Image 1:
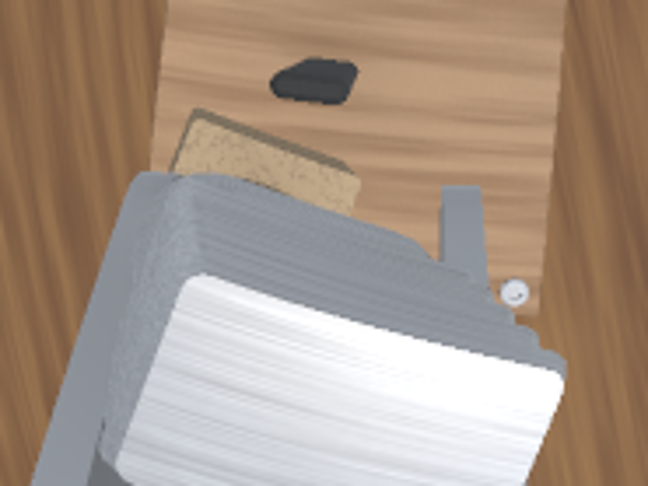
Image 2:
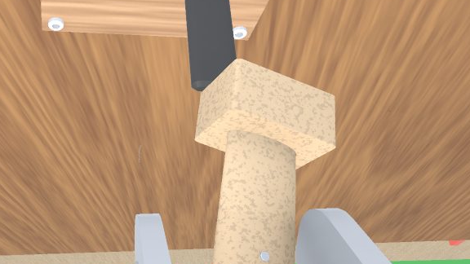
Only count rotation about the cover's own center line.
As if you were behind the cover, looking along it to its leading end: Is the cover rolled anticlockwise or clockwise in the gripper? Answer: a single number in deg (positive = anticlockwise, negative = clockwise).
-20
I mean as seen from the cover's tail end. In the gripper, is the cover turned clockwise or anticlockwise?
Clockwise
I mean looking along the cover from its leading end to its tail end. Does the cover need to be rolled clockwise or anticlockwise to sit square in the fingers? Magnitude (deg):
Clockwise, 20°
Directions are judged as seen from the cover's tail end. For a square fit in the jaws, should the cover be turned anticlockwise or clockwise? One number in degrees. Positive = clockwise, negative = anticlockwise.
-20
